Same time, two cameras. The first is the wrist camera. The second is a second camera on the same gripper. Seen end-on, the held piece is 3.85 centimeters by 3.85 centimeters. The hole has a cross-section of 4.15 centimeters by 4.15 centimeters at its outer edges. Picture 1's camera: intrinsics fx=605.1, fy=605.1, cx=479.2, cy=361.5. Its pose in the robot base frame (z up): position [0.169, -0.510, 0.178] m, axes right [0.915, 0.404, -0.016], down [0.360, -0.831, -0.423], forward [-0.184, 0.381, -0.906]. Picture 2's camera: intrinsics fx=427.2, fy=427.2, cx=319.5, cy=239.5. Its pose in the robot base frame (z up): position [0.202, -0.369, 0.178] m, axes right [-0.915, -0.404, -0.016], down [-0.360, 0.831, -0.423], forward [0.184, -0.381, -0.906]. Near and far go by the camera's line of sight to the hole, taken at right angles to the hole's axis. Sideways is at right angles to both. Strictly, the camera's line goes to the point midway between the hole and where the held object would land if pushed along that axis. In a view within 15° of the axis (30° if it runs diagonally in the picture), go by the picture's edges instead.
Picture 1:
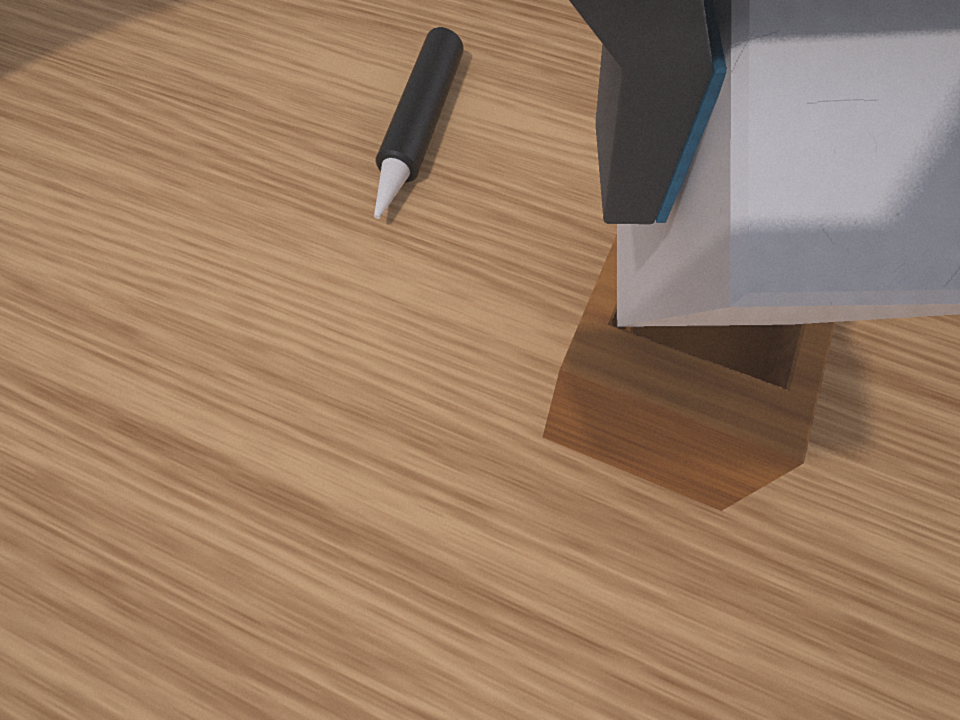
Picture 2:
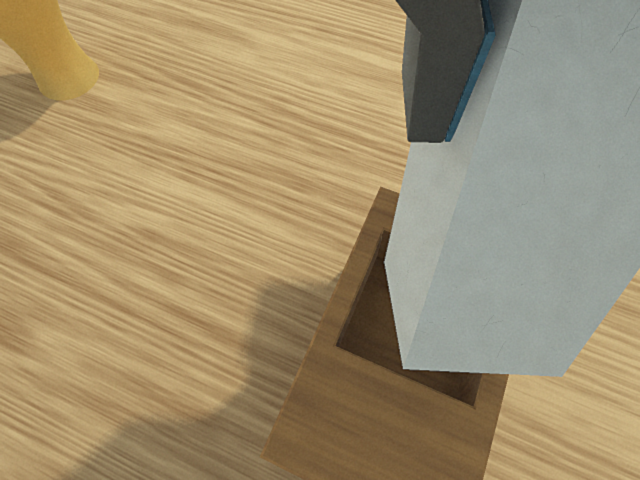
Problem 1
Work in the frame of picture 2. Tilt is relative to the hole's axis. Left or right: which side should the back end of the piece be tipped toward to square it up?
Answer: Left
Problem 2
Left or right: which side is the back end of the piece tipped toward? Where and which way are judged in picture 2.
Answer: Right
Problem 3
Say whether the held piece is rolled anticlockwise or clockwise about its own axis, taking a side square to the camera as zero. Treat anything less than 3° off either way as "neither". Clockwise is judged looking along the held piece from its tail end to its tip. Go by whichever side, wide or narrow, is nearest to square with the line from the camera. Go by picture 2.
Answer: anticlockwise
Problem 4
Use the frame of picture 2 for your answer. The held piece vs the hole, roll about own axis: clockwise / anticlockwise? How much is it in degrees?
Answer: anticlockwise, 22.7°
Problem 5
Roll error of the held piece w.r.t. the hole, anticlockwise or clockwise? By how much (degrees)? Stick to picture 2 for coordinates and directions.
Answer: anticlockwise, 22.7°
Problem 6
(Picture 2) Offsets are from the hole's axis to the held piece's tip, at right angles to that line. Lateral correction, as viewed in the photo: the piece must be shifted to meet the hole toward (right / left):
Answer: Left
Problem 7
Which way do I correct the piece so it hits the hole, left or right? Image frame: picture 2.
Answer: left
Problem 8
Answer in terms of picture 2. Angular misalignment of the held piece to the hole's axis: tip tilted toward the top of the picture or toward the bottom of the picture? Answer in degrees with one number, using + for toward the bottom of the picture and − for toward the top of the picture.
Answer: 27.0
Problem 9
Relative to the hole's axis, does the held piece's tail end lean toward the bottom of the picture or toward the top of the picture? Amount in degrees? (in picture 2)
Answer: up, 27.0°
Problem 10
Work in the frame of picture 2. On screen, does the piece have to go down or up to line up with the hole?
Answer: Up
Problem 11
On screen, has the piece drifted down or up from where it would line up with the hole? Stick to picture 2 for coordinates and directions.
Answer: Down
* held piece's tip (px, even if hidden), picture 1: (701, 242)
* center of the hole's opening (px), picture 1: (719, 284)
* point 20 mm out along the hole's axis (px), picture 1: (751, 234)
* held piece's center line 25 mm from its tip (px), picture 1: (735, 221)
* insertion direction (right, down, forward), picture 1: [0.02, 0.42, 0.91]
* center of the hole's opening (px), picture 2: (425, 309)
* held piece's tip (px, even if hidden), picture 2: (461, 315)
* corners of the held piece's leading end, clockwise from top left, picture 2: (388, 267), (503, 274), (553, 375), (406, 367)
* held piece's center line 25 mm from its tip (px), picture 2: (490, 244)
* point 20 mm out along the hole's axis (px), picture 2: (441, 288)
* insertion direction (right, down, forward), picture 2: [0.02, 0.42, 0.91]
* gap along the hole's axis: 10.9 mm
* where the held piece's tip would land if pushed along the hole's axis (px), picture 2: (450, 325)
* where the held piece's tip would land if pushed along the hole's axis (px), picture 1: (687, 268)
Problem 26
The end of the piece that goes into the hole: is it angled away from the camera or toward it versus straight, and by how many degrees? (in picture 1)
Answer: Away from the camera, 25.9°
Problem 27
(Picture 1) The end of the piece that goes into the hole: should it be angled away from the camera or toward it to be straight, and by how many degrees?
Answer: Toward the camera, 25.9°
